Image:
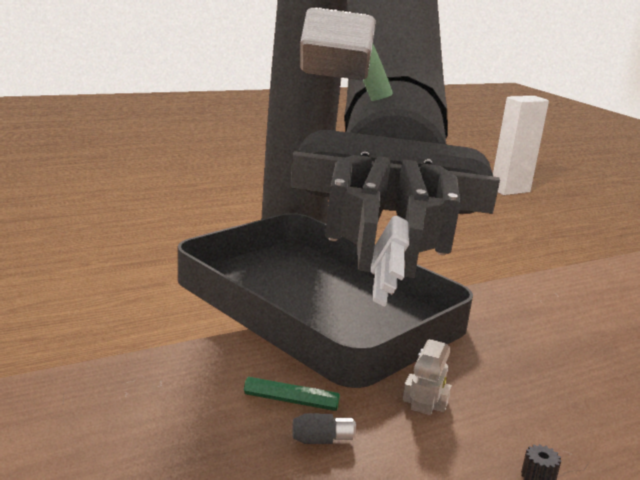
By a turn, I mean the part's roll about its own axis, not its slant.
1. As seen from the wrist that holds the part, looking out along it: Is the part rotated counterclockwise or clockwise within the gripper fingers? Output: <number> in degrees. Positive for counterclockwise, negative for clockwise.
21

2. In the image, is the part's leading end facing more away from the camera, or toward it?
toward

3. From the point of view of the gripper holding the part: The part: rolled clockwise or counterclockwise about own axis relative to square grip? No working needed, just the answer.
counterclockwise

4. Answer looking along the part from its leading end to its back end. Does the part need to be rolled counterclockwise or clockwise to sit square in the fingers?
counterclockwise
